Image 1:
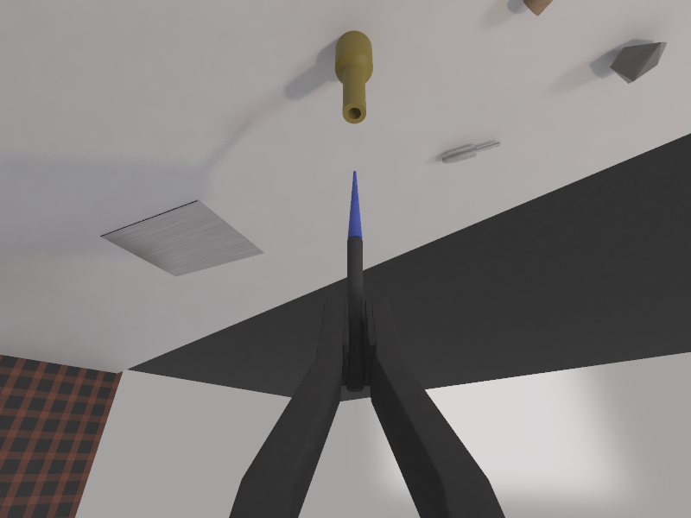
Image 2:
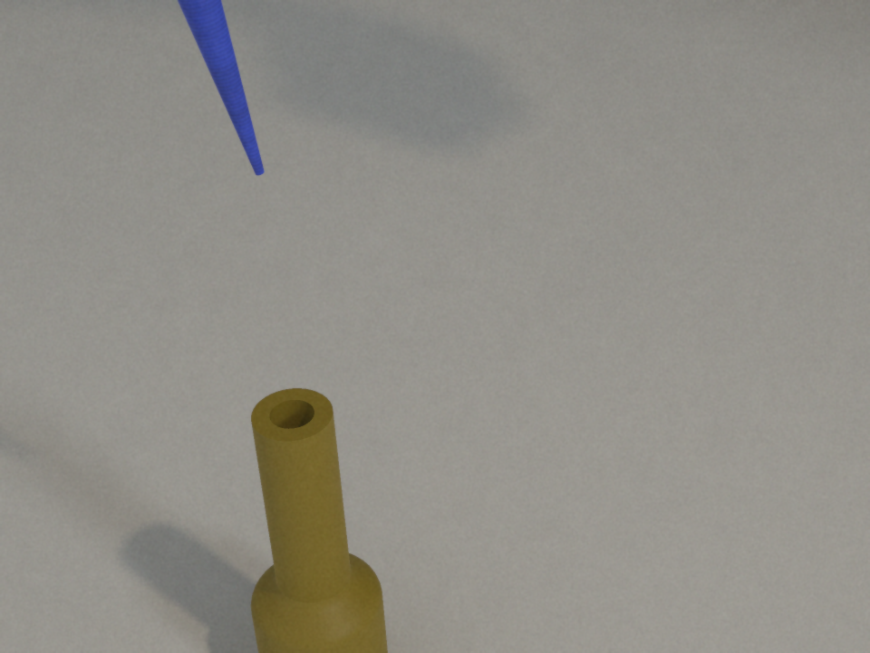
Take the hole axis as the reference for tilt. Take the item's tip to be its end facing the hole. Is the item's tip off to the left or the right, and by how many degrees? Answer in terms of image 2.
The right, 10.1°
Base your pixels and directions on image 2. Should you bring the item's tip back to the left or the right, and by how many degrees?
The left, 10.1°
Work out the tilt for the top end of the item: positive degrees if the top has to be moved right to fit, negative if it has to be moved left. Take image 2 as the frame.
+10.1°
